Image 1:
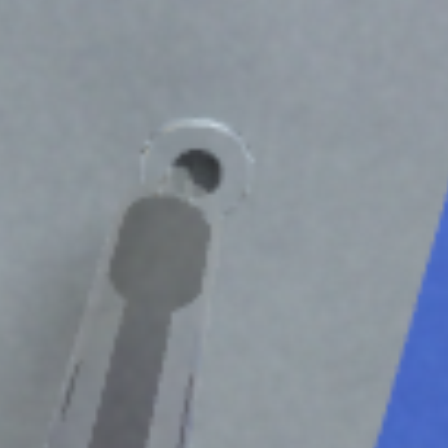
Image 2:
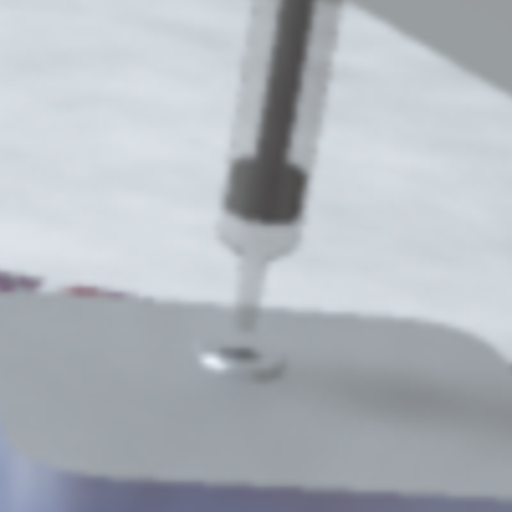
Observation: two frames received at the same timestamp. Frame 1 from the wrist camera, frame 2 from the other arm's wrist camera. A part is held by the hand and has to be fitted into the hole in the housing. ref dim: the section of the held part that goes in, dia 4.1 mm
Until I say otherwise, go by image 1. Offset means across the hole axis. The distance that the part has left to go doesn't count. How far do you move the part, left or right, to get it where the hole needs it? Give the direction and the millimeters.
2.2 mm right

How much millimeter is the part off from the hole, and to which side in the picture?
2.2 mm to the left

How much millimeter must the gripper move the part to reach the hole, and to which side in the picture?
2.2 mm to the right

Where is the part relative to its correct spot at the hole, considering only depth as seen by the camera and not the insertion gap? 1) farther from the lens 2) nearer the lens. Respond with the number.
2

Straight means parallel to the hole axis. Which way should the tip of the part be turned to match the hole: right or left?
Left
